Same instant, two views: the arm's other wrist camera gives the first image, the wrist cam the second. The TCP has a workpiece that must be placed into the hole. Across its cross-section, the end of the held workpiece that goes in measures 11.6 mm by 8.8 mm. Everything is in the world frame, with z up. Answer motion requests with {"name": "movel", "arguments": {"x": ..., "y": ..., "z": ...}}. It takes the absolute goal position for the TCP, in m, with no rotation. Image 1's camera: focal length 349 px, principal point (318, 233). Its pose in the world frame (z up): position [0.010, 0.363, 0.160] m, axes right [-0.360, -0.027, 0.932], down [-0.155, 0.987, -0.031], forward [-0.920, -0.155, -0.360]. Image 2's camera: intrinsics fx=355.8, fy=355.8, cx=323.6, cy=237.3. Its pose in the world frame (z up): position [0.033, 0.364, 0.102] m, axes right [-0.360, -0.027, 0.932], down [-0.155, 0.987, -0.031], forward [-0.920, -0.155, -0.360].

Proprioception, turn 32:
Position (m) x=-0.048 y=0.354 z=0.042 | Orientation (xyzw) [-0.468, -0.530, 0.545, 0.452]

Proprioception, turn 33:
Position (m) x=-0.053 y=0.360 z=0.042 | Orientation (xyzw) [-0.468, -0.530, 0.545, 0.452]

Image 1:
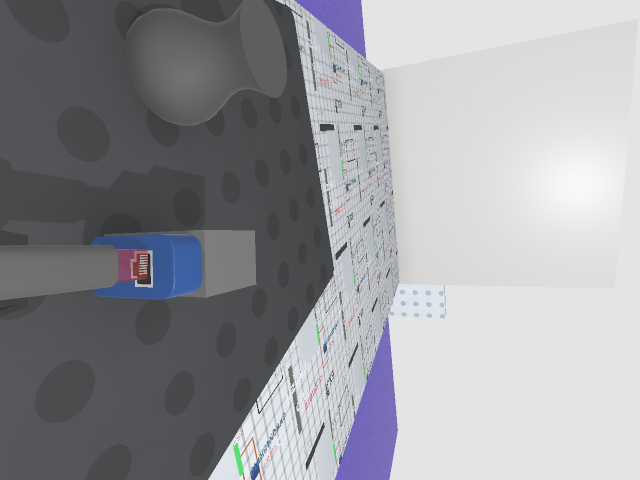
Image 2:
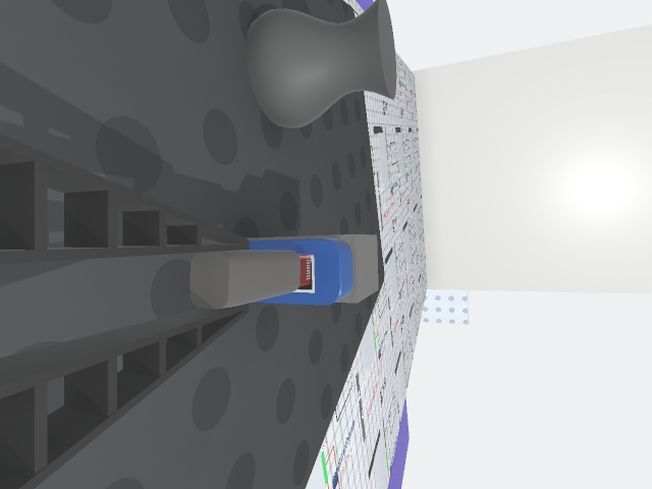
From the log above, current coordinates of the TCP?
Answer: x=-0.053 y=0.360 z=0.042

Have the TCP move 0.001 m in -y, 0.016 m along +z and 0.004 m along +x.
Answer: {"name": "movel", "arguments": {"x": -0.049, "y": 0.359, "z": 0.058}}

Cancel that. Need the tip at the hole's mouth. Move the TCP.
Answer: {"name": "movel", "arguments": {"x": -0.055, "y": 0.362, "z": 0.041}}

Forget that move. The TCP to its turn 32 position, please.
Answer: {"name": "movel", "arguments": {"x": -0.048, "y": 0.354, "z": 0.042}}
